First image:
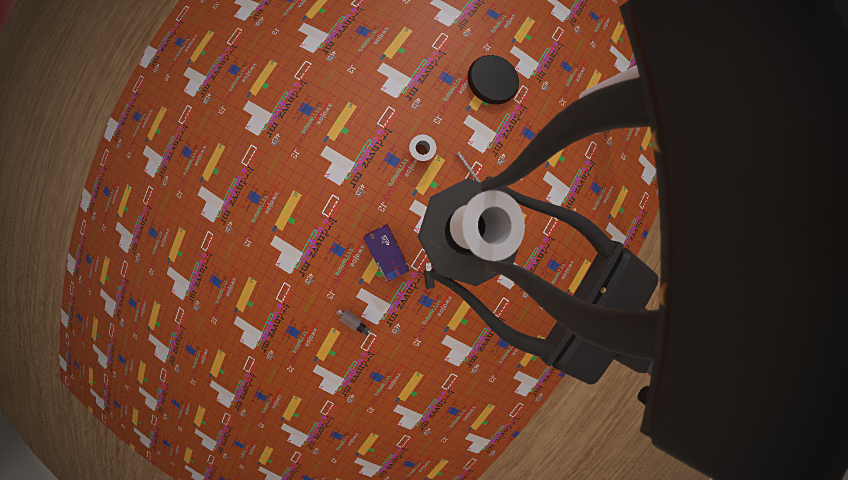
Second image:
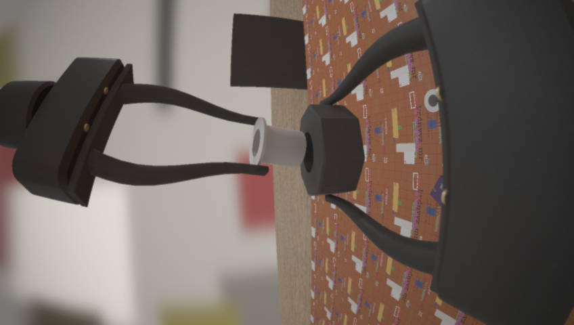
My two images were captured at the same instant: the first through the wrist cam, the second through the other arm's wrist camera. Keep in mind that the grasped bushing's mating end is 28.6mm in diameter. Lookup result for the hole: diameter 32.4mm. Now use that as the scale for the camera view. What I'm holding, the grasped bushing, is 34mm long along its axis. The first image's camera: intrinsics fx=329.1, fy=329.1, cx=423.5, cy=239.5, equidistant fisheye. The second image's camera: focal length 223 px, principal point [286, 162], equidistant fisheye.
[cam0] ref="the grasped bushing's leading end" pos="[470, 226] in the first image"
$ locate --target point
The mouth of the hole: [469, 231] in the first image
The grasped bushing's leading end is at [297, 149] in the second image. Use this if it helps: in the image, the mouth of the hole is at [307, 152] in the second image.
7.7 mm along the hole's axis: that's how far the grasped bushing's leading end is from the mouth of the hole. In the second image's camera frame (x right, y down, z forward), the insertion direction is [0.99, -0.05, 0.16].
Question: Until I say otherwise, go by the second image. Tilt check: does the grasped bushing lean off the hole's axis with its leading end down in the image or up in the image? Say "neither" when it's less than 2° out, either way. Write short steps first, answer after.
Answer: Leading end at [297, 149]
30 mm back along its center line: [261, 143]
If it were straight, that would be at [259, 150]
The difference has a component of 6.9 px up in the image
At about 1.33 px/mm, that's 6.9 / 1.33 = 5.2 mm
Its back end leans asin(5.2 / 30) = 10° that way, so its leading end points down in the image
Answer: Down

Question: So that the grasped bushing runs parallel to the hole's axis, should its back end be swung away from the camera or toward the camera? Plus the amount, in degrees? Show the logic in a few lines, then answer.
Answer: If it were straight, the grasped bushing would be seen about 78° from end-on
It's seen about 65° from end-on
Its back end leans 78 - 65 = 13° toward the camera, so its leading end points away from the camera
Answer: Away, 13°

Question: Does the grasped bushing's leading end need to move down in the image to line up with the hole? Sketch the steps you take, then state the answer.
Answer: Leading end at [297, 149], hole at [307, 152]
Gap along the axis ≈ 7.7 mm
Pushed straight in, it lands at [307, 148]
Its miss has a component of 3.4 px up in the image
Scale that way ≈ 1.27 px/mm
Offset = 3.4 / 1.27 = 2.7 mm
Answer: Yes

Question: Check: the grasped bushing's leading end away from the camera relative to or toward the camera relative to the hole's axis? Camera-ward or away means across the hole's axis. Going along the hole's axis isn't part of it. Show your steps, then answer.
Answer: Leading end at [297, 149], hole at [307, 152]
Gap along the axis ≈ 7.7 mm
Pushed straight in, it lands at [307, 148]
Its miss has a component of 0.5 px away from the camera
Scale that way ≈ 0.32 px/mm
Offset = 0.5 / 0.32 = 1.6 mm
Answer: Away
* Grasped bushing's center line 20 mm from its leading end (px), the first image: [484, 226]
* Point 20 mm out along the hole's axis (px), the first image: [473, 232]
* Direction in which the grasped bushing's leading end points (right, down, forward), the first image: [-0.26, -0.02, 0.97]
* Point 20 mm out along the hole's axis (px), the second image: [282, 153]
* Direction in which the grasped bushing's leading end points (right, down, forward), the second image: [0.92, 0.12, 0.38]
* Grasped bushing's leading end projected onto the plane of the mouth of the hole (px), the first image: [469, 226]

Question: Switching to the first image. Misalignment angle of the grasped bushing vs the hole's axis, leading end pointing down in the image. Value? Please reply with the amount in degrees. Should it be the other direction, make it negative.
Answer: 2
